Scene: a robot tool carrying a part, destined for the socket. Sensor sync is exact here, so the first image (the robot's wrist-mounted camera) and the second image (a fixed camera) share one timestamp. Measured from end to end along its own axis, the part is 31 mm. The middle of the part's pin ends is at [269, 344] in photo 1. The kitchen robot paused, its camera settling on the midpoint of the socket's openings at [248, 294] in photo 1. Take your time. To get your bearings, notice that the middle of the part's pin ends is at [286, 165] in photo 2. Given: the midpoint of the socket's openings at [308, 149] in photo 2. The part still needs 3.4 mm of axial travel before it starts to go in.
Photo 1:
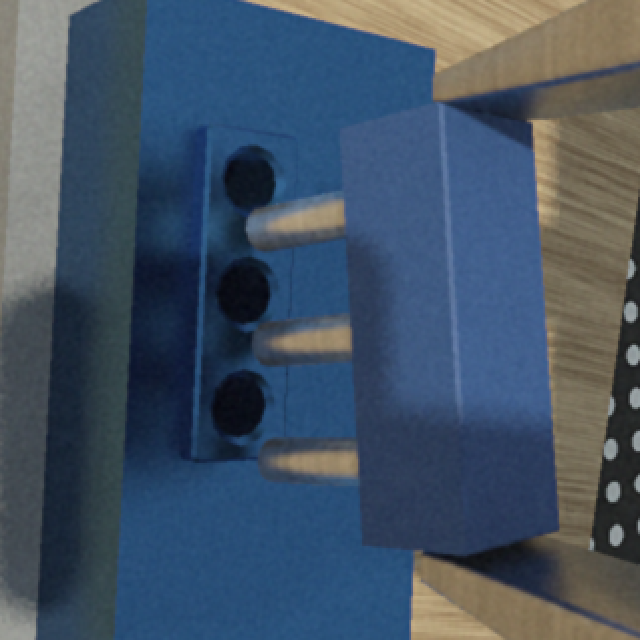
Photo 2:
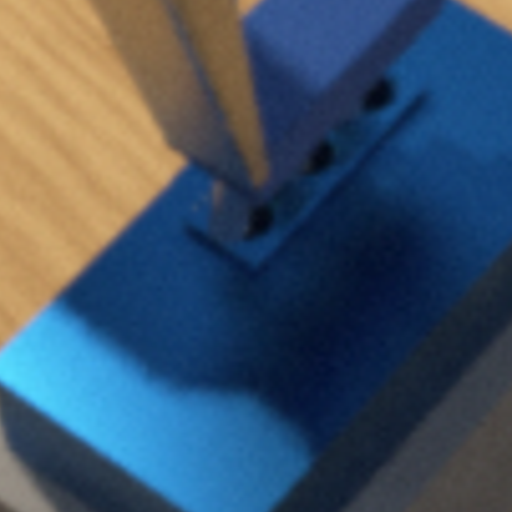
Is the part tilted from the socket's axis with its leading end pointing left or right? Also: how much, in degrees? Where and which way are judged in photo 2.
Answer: Left, 10°
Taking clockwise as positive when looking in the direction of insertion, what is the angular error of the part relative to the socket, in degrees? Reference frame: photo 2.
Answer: -3°
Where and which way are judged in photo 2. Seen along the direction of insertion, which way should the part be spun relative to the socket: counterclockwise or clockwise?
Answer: It should be spun clockwise.
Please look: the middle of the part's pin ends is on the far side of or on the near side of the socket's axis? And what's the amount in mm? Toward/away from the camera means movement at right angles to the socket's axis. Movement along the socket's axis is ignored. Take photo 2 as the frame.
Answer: Near side, 4 mm
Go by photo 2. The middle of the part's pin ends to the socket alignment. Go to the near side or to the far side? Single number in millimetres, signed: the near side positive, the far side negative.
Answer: -4
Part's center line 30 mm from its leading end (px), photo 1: [496, 324]
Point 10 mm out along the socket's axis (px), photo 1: [300, 294]
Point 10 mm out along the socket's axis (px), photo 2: [305, 102]
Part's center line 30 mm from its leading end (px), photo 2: [321, 18]
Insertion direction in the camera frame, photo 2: [0.00, 0.50, 0.87]
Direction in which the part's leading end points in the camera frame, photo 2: [-0.17, 0.49, 0.86]
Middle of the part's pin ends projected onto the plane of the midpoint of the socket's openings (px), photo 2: [287, 180]
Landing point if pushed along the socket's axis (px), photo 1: [253, 343]
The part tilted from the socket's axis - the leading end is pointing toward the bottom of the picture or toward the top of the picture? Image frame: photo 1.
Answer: Down
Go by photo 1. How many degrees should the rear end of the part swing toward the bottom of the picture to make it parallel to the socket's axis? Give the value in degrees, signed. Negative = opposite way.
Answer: 6
